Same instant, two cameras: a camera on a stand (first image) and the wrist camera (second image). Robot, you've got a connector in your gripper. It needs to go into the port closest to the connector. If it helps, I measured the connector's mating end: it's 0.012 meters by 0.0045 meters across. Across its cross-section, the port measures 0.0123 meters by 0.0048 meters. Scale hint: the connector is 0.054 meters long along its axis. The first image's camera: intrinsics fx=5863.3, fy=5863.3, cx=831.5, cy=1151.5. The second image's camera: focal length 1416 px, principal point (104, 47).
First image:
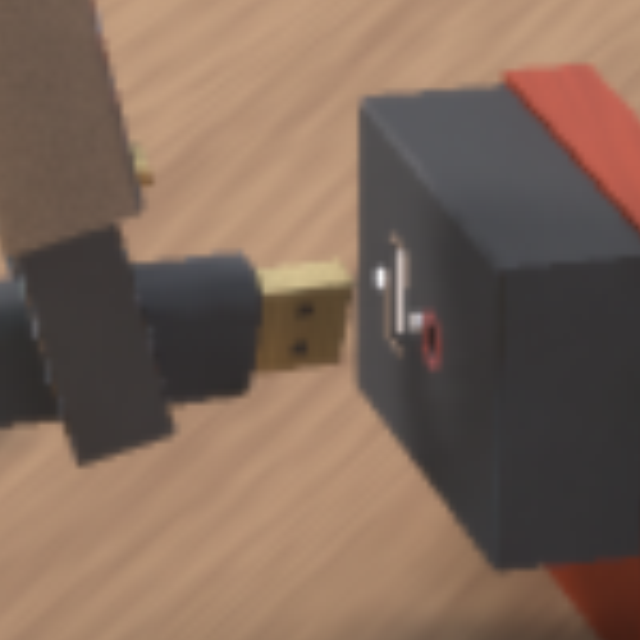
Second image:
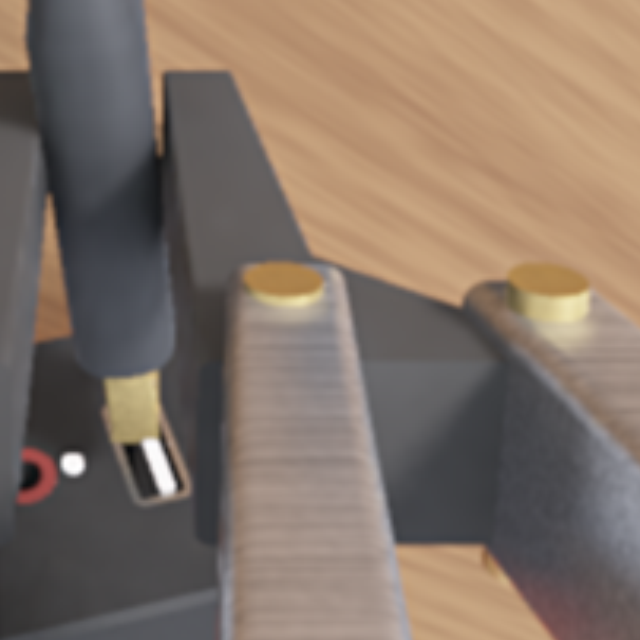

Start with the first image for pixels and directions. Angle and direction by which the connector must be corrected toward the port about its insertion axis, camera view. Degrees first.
15° counterclockwise

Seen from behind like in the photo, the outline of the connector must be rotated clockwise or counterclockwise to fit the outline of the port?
counterclockwise

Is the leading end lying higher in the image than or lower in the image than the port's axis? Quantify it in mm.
lower, 1.3 mm

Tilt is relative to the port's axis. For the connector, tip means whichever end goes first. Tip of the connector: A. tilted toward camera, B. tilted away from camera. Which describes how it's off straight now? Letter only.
B

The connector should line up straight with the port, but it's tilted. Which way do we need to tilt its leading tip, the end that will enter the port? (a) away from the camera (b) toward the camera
b
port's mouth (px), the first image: (396, 295)
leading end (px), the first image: (341, 312)
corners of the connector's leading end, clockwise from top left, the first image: (340, 258), (355, 282), (341, 365), (327, 341)
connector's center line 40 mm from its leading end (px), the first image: (12, 353)
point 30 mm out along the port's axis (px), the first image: (145, 319)
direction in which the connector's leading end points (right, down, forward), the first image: [0.89, -0.18, 0.42]
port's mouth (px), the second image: (146, 449)
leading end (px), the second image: (134, 395)
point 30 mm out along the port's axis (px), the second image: (148, 222)
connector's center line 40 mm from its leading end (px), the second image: (93, 74)
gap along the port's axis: 7.0 mm
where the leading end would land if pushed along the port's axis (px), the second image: (134, 443)
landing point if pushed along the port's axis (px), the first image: (399, 306)

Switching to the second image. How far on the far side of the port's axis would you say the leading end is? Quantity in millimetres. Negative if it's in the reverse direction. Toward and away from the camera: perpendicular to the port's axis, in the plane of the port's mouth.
+0.7
